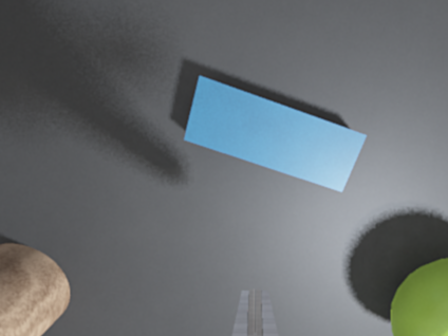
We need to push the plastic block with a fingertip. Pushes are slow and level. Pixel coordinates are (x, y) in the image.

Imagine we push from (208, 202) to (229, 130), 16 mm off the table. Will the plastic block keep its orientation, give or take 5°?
No

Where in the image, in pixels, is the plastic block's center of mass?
(274, 136)
